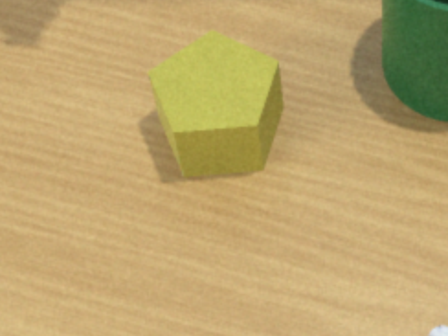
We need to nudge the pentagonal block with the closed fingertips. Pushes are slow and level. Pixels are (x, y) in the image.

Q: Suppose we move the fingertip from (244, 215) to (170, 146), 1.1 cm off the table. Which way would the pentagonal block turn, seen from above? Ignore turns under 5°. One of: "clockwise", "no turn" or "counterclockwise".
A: clockwise
